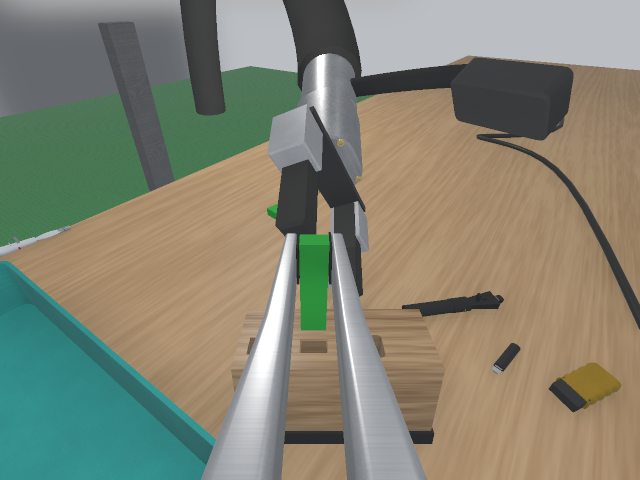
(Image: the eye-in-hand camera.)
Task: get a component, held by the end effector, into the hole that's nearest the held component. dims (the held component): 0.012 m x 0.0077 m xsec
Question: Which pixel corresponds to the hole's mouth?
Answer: [313, 345]
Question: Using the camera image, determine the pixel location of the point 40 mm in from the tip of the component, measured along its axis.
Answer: [314, 258]
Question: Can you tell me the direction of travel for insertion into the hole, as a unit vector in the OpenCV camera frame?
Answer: [0.00, 0.89, 0.45]
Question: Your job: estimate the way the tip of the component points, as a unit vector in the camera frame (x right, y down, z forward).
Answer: [-0.01, 0.82, 0.57]
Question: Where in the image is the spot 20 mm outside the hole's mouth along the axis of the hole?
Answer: [313, 312]
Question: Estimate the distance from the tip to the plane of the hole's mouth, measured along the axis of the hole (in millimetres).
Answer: 8.5 mm
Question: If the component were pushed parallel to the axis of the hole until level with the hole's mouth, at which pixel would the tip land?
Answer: [313, 338]
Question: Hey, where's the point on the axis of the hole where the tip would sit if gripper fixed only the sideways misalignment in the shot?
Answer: [313, 332]
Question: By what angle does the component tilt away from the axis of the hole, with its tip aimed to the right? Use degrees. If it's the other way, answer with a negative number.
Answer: 0
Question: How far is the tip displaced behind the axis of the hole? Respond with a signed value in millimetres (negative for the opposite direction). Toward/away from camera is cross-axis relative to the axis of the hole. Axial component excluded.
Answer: 5.4
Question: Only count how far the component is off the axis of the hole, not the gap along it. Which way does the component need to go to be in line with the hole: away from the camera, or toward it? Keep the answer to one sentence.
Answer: It needs to go toward the camera.
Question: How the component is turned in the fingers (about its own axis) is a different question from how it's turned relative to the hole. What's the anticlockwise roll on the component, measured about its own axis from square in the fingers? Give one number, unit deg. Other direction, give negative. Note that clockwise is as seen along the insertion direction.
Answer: 0
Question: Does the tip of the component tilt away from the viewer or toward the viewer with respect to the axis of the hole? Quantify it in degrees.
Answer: Away, 8 degrees
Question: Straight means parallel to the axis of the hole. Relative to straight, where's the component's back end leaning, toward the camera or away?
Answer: It's leaning toward the camera.
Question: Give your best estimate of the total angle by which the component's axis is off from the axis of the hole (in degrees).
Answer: 8 degrees
